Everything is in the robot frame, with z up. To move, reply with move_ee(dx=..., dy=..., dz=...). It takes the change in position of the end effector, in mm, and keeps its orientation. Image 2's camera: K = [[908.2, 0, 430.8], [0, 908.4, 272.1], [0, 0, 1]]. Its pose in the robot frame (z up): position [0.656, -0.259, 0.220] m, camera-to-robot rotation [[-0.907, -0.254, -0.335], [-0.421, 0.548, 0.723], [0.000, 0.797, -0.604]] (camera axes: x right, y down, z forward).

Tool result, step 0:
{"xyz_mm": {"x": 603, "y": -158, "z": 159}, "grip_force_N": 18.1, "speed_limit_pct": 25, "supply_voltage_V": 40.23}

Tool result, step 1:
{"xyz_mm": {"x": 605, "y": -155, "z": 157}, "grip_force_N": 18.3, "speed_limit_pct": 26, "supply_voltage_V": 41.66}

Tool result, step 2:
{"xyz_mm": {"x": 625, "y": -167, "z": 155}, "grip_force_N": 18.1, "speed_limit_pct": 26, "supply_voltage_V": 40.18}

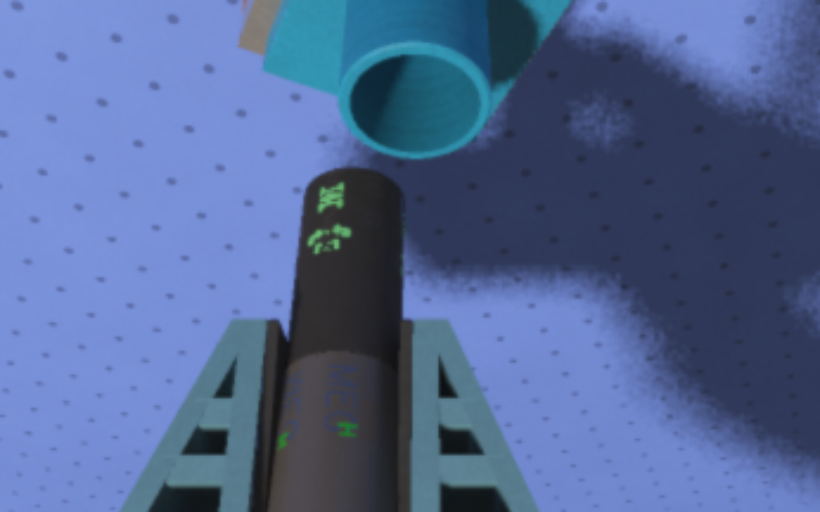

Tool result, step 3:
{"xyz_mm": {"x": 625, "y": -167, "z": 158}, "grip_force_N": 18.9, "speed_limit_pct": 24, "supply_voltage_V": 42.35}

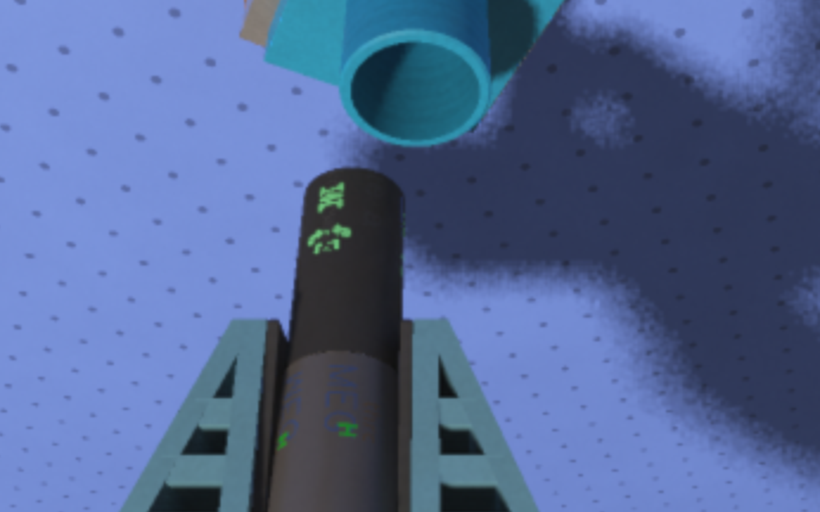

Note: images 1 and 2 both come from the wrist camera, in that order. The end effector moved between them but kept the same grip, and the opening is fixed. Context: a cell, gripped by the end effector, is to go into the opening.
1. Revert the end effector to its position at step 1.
move_ee(dx=-20, dy=12, dz=-1)
